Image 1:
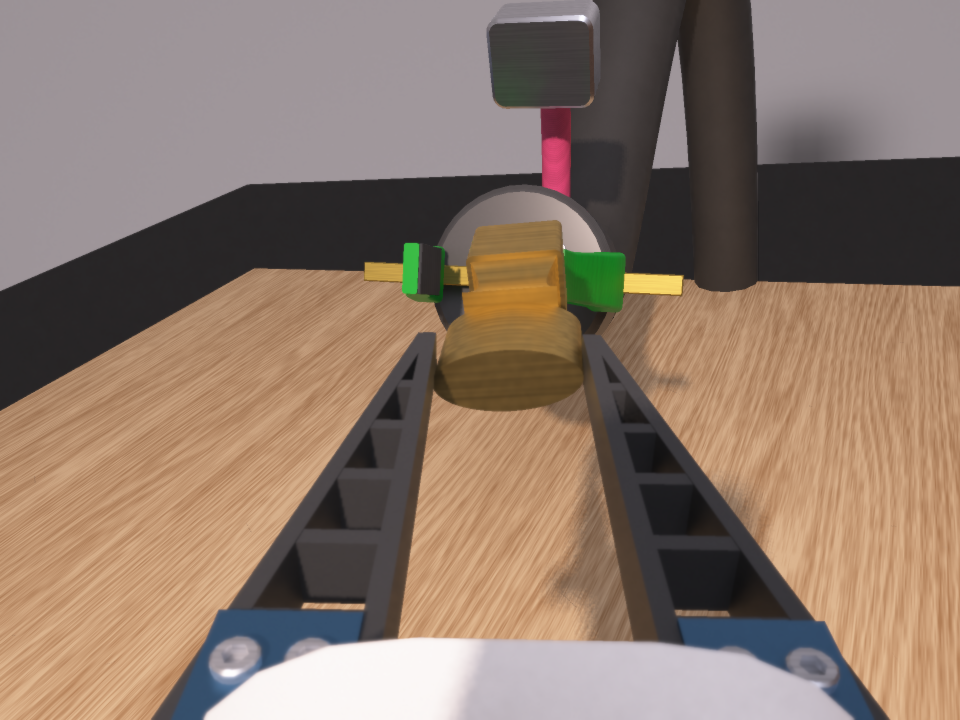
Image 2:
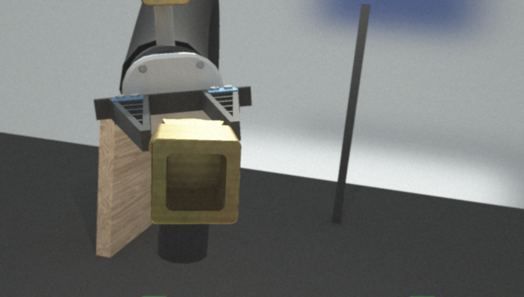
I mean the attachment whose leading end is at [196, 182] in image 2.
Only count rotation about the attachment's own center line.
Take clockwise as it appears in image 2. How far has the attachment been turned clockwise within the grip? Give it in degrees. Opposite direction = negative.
7

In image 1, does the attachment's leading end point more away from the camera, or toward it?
Away
